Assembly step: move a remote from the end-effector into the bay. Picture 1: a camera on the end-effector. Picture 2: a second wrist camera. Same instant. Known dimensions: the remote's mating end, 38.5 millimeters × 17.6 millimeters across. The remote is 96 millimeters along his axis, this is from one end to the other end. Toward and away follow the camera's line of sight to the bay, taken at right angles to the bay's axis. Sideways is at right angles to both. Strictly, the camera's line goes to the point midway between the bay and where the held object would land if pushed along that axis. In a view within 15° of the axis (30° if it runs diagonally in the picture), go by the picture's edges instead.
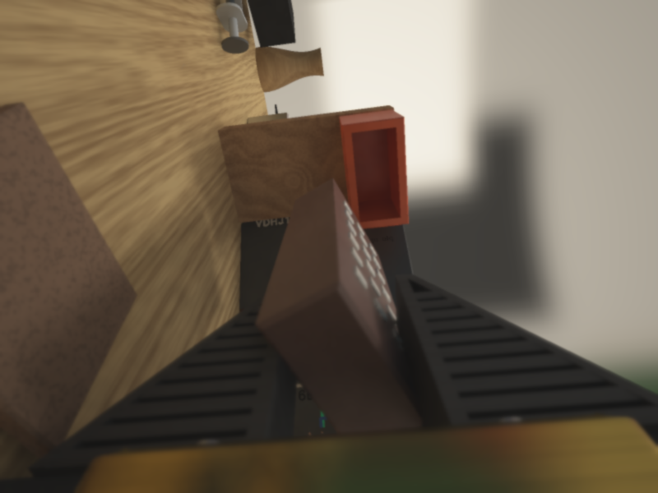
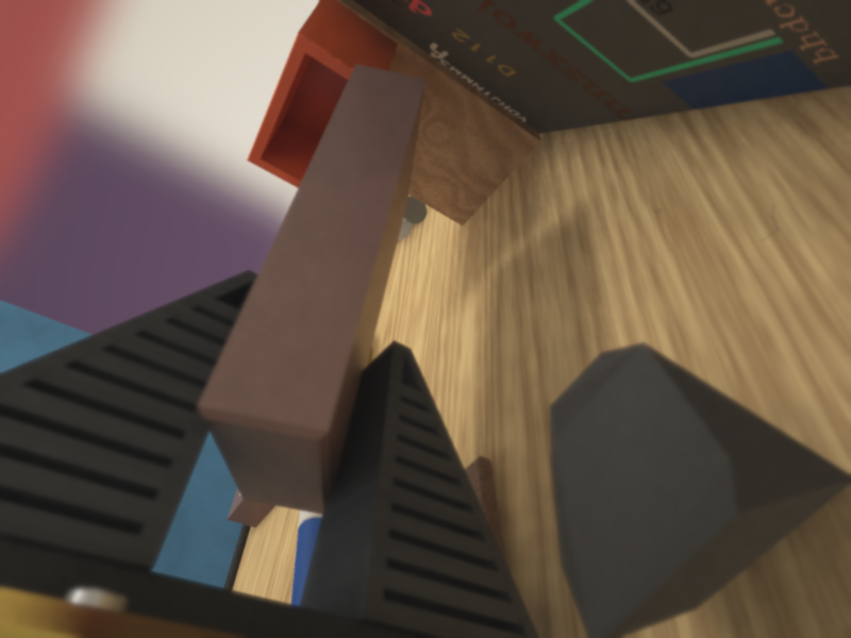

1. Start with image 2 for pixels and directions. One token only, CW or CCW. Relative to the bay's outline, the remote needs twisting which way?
CW
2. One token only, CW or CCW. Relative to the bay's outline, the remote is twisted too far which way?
CCW
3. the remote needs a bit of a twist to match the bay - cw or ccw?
cw
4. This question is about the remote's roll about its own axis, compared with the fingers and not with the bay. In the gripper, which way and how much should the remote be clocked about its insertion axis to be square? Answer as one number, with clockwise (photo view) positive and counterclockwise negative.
25°
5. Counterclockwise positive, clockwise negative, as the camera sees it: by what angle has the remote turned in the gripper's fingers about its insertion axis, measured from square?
25°
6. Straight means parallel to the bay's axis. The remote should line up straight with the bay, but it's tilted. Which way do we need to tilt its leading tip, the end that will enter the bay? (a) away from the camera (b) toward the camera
a
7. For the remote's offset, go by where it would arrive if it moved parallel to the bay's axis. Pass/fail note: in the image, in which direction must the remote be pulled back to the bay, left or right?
Left
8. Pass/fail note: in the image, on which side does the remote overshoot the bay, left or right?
Right
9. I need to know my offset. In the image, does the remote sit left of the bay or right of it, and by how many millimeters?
Right of it, 21 mm
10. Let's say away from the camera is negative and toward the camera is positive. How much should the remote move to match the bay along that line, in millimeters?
-14 mm
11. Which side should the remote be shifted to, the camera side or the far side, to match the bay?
The far side, 14 mm.
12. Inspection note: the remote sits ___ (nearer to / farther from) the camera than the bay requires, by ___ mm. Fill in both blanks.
Nearer to, 14 mm
